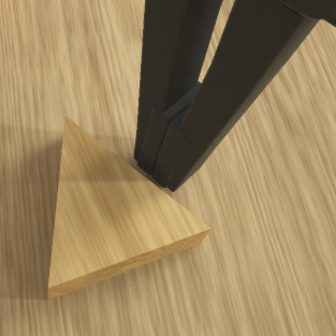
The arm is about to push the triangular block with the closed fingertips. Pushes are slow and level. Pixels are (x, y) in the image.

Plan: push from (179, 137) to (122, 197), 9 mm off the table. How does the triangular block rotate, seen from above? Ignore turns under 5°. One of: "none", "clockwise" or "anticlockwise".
none
